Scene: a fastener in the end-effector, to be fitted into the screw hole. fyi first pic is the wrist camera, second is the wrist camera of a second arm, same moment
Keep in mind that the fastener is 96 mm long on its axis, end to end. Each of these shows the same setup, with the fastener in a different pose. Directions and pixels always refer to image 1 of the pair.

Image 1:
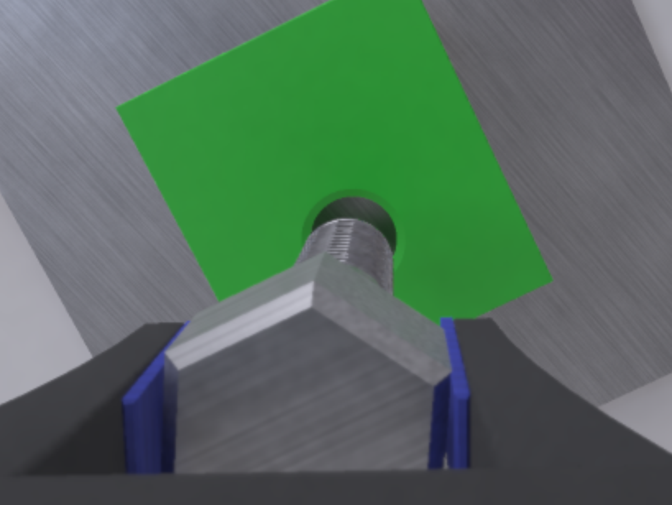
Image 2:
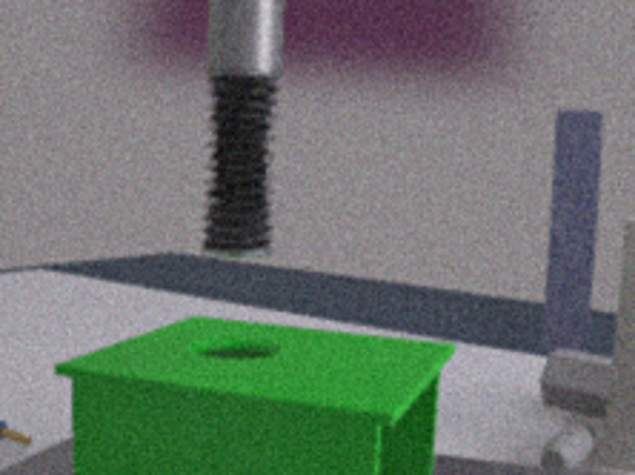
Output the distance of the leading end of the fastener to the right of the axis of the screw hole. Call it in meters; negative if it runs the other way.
0.0000

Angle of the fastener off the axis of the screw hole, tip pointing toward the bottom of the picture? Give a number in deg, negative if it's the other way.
0.0

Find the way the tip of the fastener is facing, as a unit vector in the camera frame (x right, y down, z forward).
[-0.02, -0.15, 0.99]

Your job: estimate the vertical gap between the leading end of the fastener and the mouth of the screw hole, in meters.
0.0254 m

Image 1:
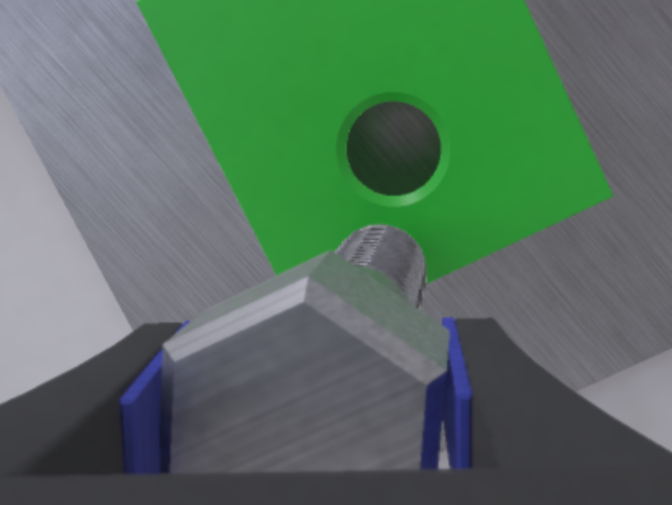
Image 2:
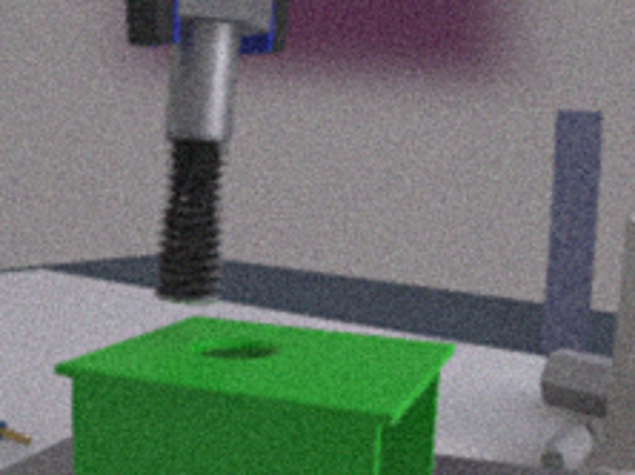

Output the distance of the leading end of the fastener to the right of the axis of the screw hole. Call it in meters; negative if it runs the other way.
-0.0022

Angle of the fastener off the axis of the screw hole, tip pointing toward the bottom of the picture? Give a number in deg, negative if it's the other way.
0.6

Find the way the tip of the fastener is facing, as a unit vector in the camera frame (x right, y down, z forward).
[0.06, -0.13, 0.99]

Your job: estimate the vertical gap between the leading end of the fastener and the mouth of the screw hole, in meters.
0.0093 m

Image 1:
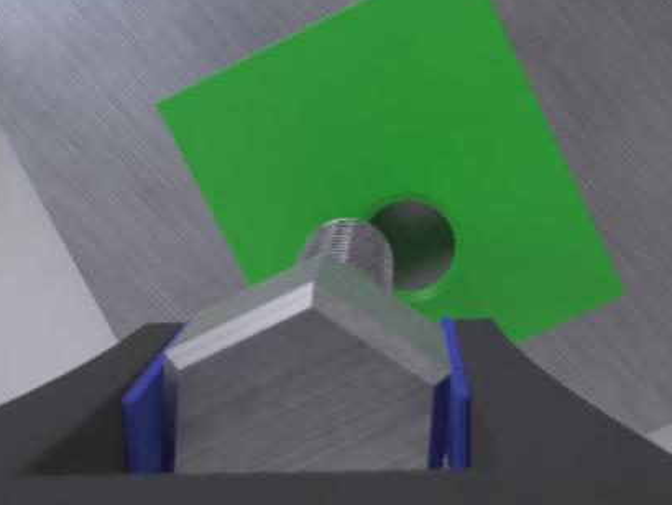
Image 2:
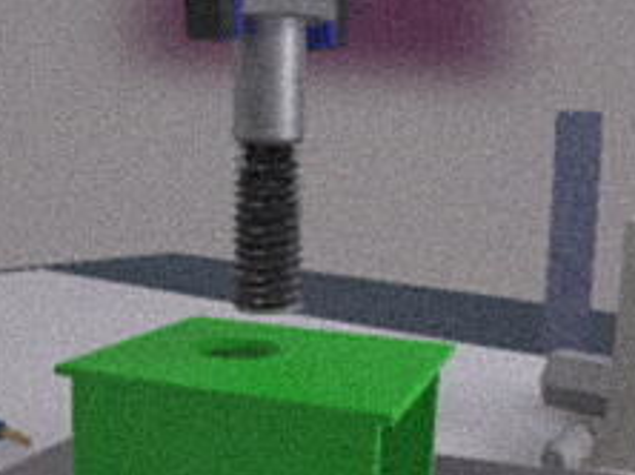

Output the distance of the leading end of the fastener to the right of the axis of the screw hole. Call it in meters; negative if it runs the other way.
-0.0126

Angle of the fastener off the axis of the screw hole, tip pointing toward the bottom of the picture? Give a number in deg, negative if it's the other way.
0.1

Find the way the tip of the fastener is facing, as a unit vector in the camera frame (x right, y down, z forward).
[-0.02, -0.15, 0.99]

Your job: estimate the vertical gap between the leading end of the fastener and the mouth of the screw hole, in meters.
0.0093 m

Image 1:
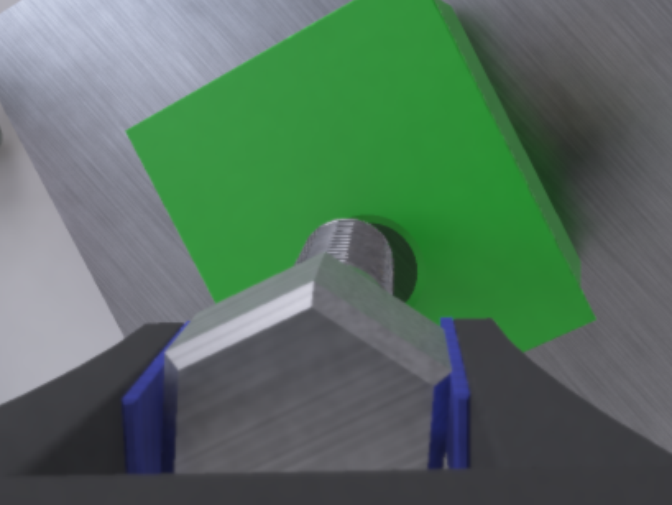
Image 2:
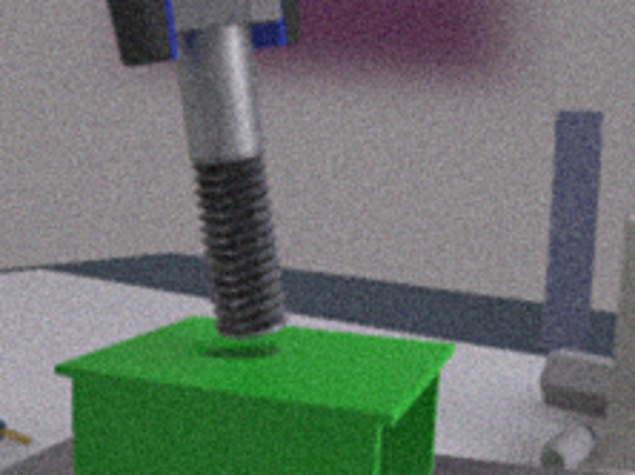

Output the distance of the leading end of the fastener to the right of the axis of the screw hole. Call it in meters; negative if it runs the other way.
-0.0033

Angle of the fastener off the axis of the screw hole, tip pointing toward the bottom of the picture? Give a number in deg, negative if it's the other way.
-0.8

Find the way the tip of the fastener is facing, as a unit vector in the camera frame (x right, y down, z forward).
[-0.02, -0.15, 0.99]

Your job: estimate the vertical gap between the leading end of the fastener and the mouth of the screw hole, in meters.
0.0056 m

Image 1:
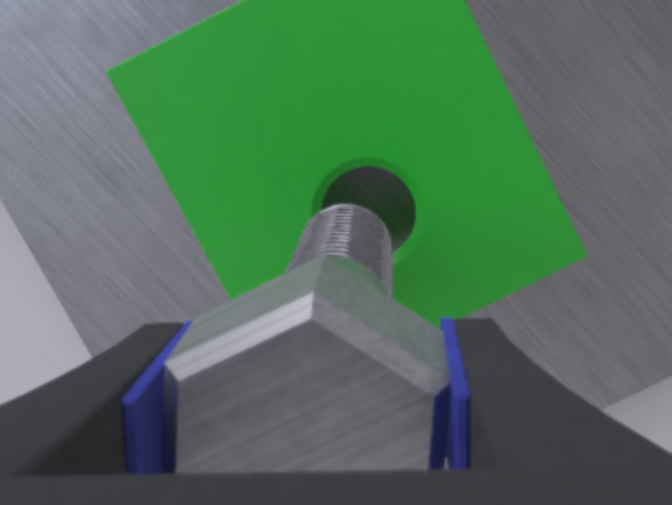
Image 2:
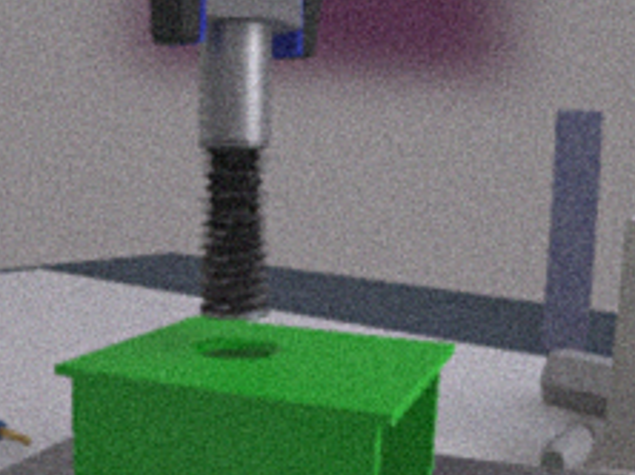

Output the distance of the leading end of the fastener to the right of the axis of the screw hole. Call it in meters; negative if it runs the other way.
-0.0044

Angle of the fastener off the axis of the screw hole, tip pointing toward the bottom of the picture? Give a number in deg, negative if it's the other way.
-2.5

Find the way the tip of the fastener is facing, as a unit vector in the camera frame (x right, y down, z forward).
[-0.02, -0.19, 0.98]

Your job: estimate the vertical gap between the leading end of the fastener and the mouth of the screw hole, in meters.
0.0075 m

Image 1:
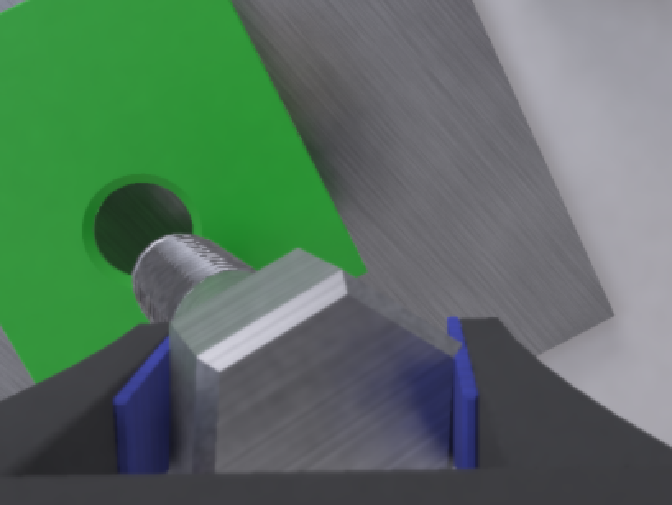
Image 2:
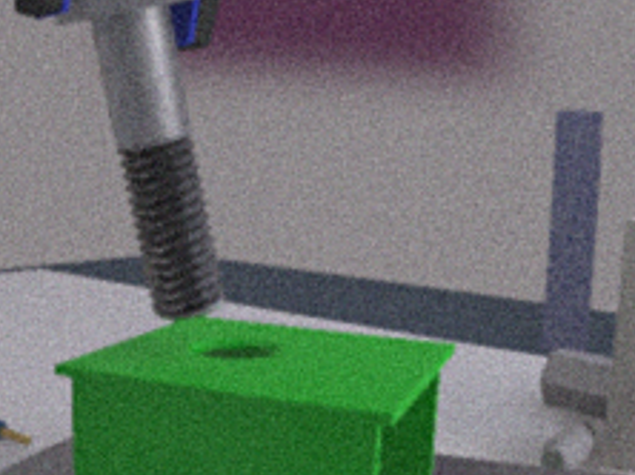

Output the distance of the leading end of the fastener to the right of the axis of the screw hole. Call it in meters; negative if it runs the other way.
0.0090

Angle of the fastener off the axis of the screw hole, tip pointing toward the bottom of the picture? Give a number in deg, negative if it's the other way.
1.4

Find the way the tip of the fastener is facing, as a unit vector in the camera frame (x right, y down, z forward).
[-0.41, -0.11, 0.91]

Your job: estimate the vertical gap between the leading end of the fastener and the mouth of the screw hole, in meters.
0.0107 m
